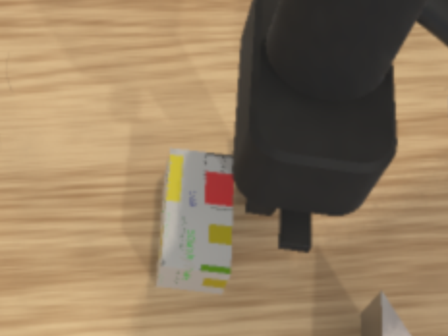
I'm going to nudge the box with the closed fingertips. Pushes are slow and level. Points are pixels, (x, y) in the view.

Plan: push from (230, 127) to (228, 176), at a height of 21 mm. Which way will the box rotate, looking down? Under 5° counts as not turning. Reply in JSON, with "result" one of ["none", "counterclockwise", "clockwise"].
{"result": "clockwise"}
